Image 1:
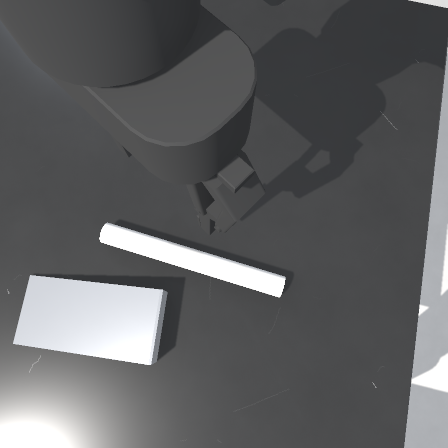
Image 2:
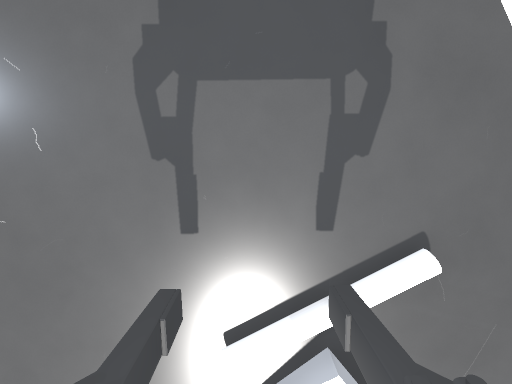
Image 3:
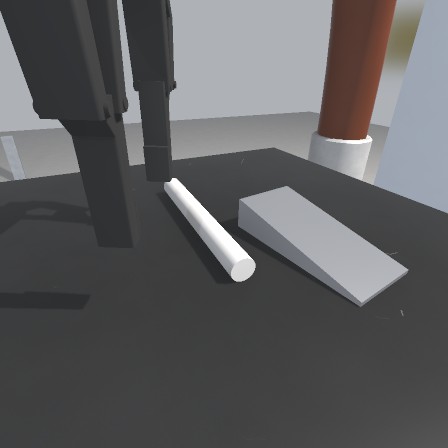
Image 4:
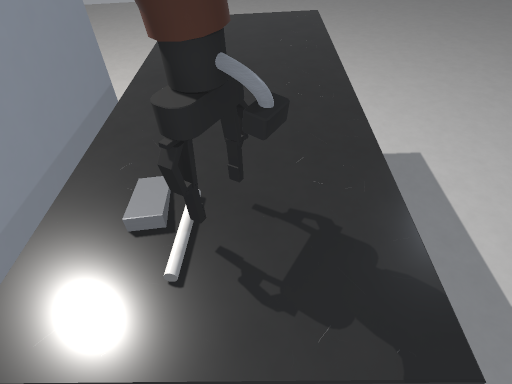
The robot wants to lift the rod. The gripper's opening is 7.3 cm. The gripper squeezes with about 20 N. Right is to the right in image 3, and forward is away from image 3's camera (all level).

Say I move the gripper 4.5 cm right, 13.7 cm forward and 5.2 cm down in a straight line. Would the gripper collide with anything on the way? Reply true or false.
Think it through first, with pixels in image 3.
Path of the gripper's tip: [144, 203] to [221, 194]
Height above the table: 4.0 cm to -1.2 cm
After 7.6 cm, a finger hits the rod at [198, 218].
Answer: true
